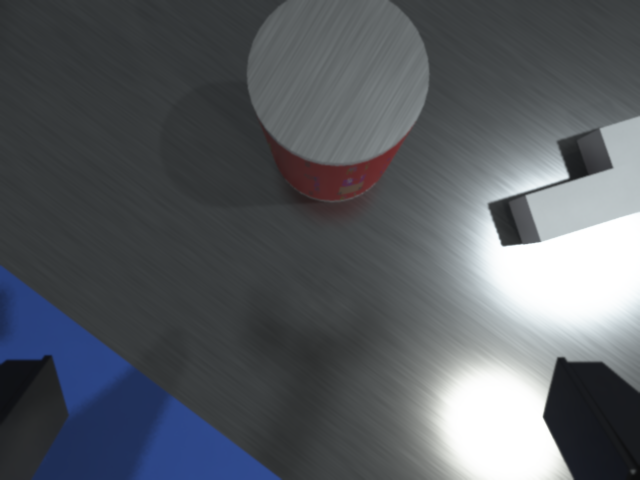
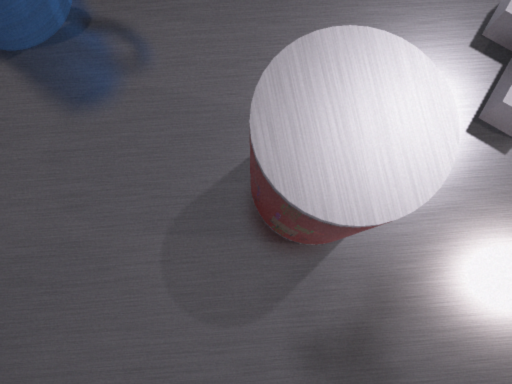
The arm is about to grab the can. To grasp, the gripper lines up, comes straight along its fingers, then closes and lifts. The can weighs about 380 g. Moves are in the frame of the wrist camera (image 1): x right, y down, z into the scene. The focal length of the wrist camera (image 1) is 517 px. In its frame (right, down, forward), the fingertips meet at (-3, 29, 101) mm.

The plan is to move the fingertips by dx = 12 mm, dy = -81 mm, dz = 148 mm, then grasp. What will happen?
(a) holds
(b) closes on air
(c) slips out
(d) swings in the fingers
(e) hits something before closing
a

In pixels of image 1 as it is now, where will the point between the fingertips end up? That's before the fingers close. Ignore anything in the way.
(339, 130)

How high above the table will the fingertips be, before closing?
70 mm
